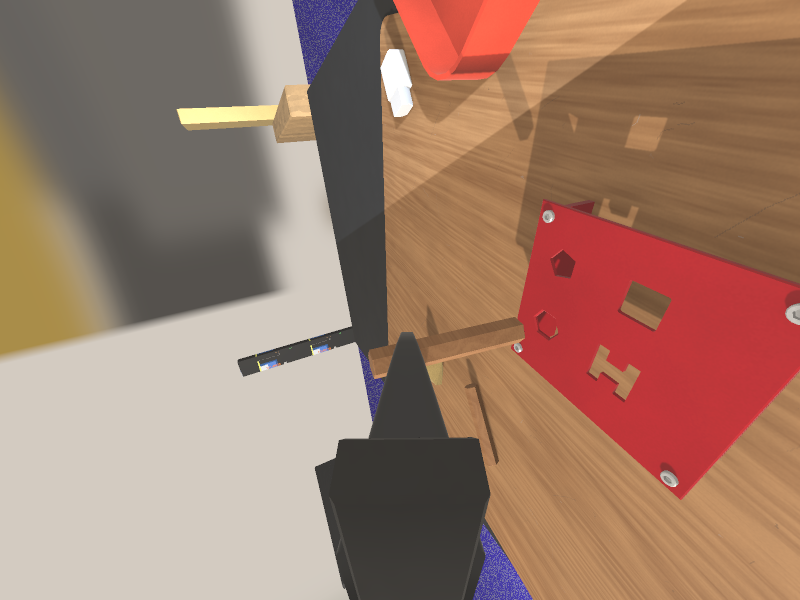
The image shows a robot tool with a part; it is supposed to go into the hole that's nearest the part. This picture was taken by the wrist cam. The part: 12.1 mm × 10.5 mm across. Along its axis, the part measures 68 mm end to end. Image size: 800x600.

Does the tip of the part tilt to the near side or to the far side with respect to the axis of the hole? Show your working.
If it were straight, the part would be seen about 53° from end-on
It's seen about 57° from end-on
Its rear end leans 57 - 53 = 4° to the far side, so its tip points to the near side
Answer: Near side
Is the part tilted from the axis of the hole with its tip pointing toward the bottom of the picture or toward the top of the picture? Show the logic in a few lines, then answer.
Tip at [517, 329]
50 mm back along its center line: [413, 354]
If it were straight, that would be at [419, 365]
The difference has a component of 12.4 px toward the top of the picture
At about 2.51 px/mm, that's 12.4 / 2.51 = 4.9 mm
Its rear end leans asin(4.9 / 50) = 6° that way, so its tip points toward the bottom of the picture
Answer: Down
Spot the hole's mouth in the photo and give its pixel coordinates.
[545, 325]
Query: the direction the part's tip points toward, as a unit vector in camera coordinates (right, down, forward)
[0.95, -0.18, 0.26]
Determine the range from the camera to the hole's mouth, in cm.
16.4 cm
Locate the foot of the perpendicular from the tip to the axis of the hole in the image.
[521, 333]
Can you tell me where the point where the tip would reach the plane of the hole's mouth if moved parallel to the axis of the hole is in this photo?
[541, 321]
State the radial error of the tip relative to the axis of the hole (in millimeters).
2.8
